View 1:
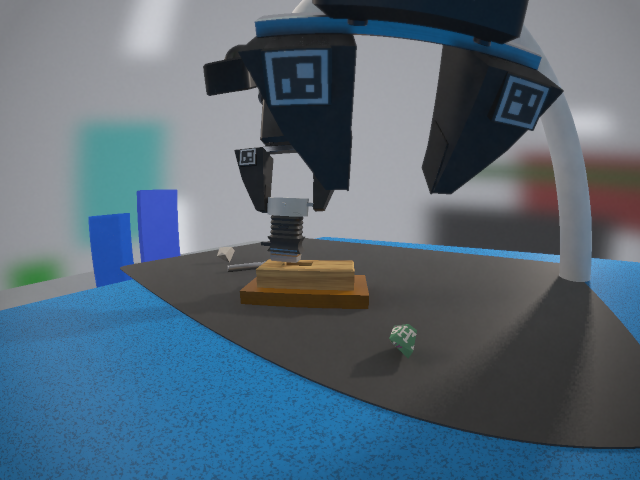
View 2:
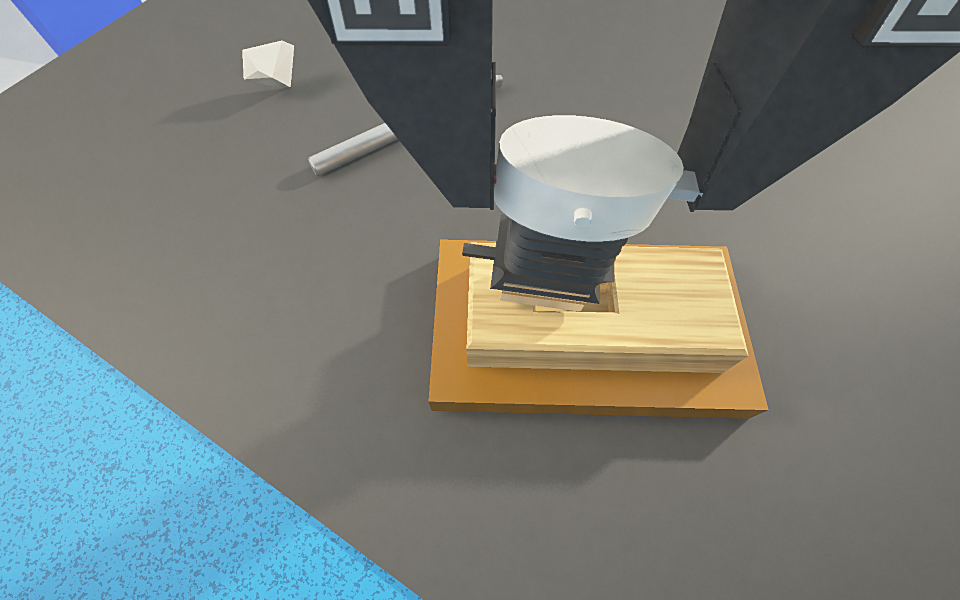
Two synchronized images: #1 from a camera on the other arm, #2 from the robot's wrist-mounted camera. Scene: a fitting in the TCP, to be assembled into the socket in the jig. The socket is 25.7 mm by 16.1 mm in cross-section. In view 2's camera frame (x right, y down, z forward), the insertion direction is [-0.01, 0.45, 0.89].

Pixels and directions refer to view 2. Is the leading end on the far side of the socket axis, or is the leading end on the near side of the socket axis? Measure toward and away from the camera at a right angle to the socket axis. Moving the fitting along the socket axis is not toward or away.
Near side
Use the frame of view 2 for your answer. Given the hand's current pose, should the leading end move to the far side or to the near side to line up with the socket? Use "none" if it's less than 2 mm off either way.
Far side
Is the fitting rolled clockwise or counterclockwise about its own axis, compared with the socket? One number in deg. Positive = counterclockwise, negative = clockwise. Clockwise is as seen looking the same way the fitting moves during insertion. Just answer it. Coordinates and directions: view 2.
-6
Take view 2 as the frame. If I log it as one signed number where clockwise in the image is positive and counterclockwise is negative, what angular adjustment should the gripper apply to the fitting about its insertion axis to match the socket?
-6°
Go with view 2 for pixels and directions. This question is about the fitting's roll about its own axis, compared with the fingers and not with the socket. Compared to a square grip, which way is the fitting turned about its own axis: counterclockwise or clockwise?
Clockwise
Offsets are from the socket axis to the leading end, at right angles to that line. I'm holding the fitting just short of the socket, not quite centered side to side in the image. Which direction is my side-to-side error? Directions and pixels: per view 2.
Leftward.
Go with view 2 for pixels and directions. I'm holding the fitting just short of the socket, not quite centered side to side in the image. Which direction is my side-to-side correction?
Rightward.
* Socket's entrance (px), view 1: [297, 263]
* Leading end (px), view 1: [286, 260]
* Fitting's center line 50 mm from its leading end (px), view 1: [287, 207]
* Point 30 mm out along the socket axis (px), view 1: [297, 231]
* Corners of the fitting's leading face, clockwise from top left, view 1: [271, 260], [276, 257], [300, 259], [295, 263]
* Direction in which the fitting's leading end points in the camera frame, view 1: [-0.05, 0.99, 0.16]
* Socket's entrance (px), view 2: [574, 288]
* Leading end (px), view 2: [541, 285]
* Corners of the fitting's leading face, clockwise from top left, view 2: [506, 260], [579, 270], [577, 311], [501, 300]
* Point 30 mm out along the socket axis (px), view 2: [595, 235]
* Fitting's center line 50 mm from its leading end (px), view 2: [581, 181]
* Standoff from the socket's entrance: 3.1 mm
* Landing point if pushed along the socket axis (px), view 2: [540, 289]
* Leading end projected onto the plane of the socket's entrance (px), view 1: [286, 263]
